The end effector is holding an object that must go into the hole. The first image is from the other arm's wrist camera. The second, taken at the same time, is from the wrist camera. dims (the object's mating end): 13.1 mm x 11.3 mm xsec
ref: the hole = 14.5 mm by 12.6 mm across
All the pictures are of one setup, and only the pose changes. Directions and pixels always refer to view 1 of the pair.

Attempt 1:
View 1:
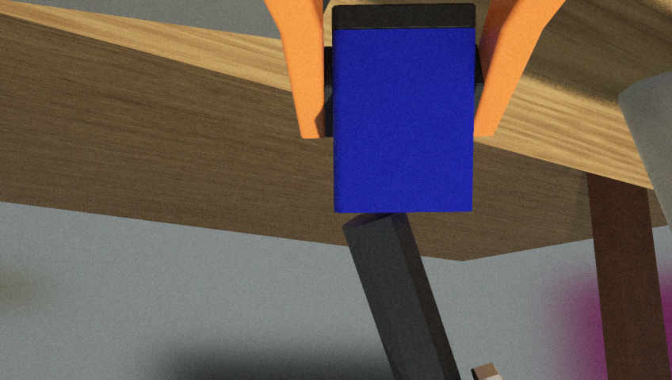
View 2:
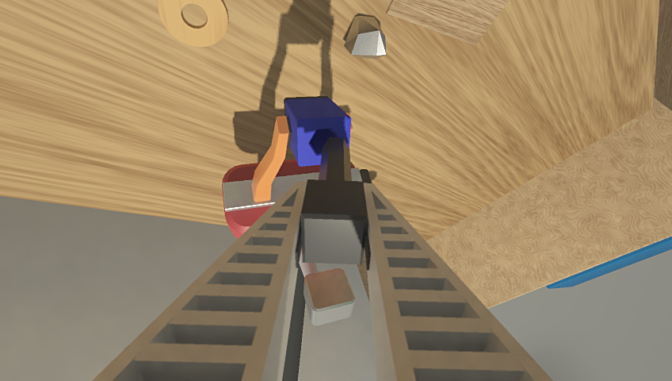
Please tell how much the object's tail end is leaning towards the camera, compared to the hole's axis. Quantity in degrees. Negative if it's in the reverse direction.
-2

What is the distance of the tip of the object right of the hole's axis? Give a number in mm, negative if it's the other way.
-5

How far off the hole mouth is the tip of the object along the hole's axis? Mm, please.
2 mm

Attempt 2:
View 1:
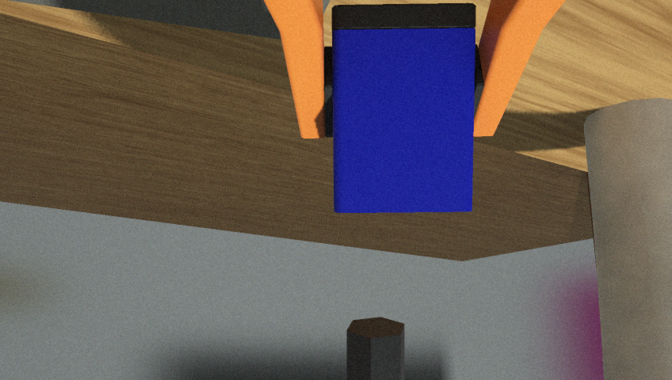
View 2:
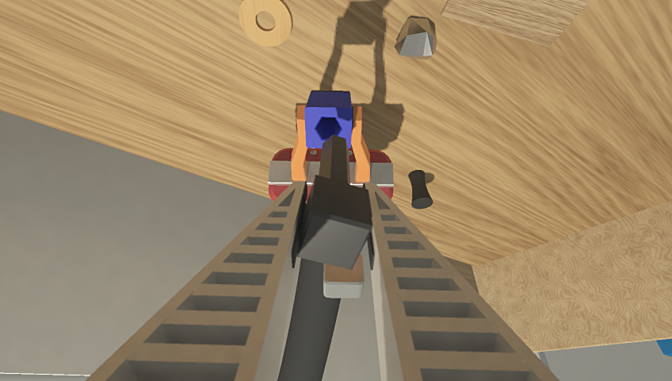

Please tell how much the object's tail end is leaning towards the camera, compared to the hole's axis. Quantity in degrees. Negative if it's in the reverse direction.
0

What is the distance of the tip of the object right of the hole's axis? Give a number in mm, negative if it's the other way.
-4

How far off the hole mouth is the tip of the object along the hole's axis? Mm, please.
27 mm

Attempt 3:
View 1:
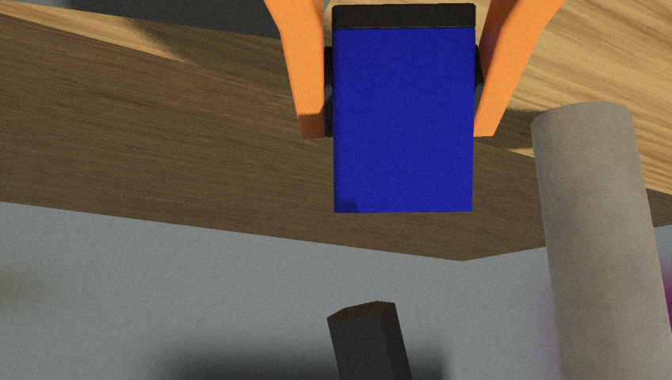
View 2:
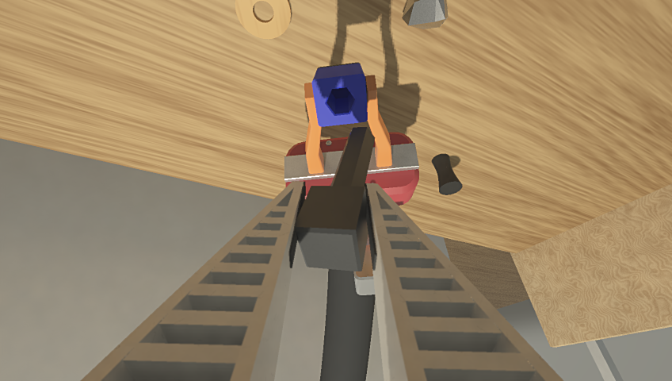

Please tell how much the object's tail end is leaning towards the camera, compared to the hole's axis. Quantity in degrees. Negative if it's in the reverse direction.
7

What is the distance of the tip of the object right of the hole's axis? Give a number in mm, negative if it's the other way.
-7

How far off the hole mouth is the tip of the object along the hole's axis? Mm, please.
18 mm

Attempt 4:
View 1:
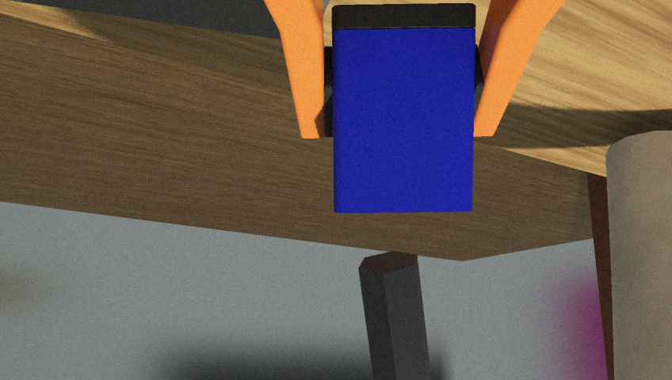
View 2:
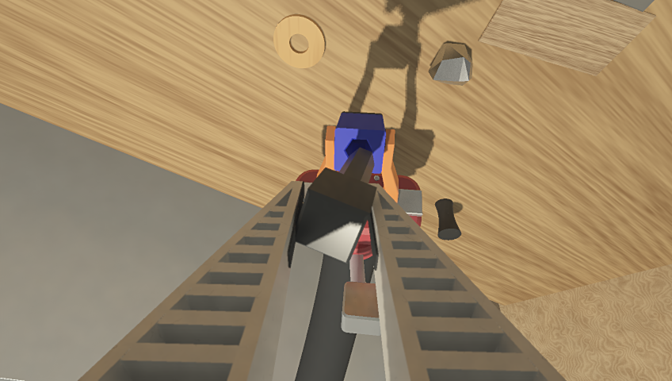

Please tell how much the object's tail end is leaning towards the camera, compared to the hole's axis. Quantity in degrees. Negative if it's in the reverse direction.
-5

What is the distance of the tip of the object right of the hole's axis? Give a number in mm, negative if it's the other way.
-2

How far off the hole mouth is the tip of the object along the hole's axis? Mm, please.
12 mm
